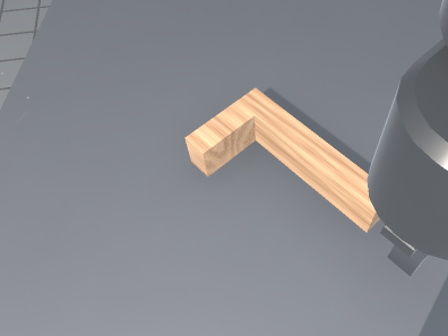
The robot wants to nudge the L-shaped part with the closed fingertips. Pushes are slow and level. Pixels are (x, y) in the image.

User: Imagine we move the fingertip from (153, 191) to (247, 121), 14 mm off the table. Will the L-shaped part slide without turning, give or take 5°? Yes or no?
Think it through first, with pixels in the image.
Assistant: In the image, it goes mostly right.
The center of mass is at (284, 151).
The push's line passes above the center of mass.
Pushing right, above the center of mass, turns it clockwise.
Answer: No
